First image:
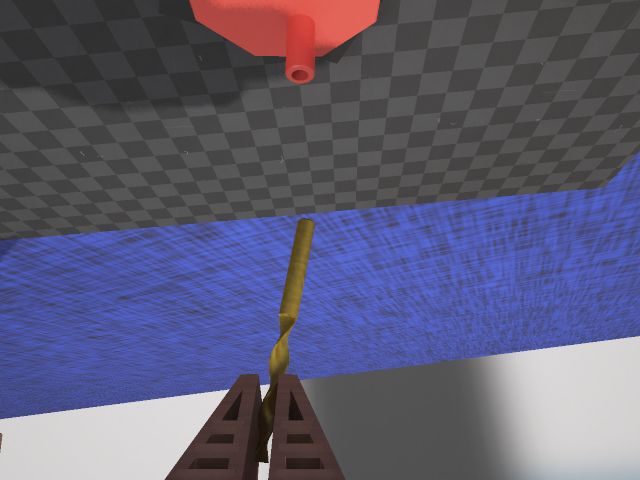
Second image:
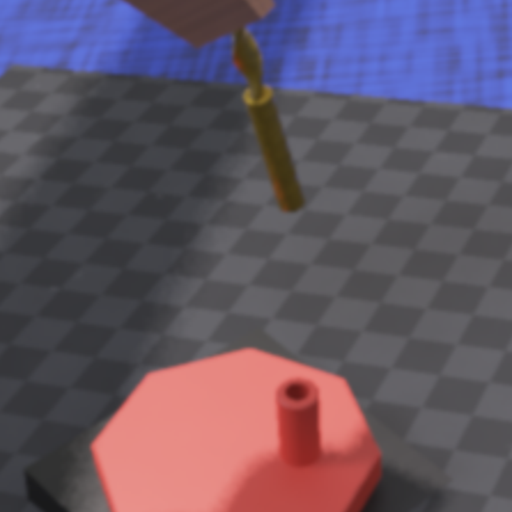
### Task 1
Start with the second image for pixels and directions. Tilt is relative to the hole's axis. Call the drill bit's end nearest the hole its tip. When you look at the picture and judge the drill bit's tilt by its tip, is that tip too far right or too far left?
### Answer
The tip is too far right.
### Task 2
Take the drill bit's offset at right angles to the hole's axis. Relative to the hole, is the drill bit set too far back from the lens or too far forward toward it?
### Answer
Too far back from the lens, 2.1 mm.
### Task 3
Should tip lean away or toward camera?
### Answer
toward
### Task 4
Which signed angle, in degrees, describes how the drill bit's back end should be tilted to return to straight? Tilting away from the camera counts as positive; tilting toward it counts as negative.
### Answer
+5°
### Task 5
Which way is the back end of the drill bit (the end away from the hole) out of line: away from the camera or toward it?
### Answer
Toward it
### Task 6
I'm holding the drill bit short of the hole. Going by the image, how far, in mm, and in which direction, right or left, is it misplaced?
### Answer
0.8 mm, right
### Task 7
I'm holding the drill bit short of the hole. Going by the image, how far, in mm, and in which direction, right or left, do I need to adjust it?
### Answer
0.8 mm, left
